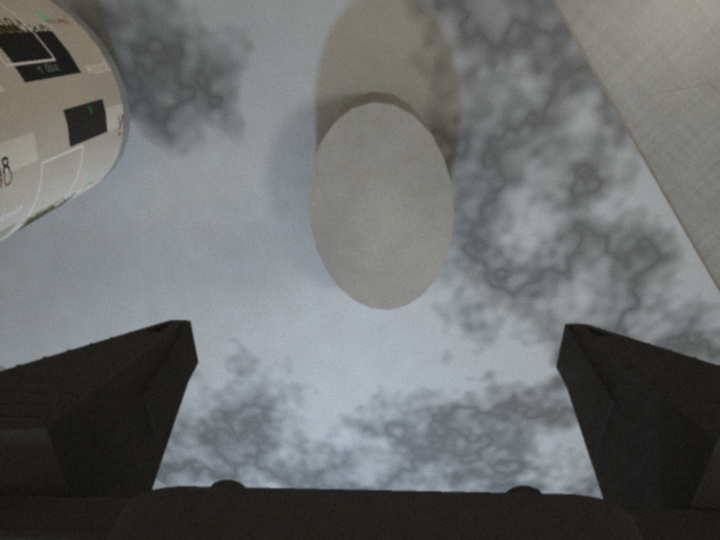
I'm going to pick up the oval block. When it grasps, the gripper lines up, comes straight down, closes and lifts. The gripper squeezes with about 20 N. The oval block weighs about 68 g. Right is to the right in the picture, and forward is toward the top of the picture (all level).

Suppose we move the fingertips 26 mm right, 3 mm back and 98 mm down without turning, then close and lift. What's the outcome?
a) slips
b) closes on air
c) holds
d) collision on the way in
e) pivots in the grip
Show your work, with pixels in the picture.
Open fingertips: (341, 206) and (542, 207)
Their height above the table: 1 mm
Way in: a finger hits the oval block at (335, 216).
Answer: d
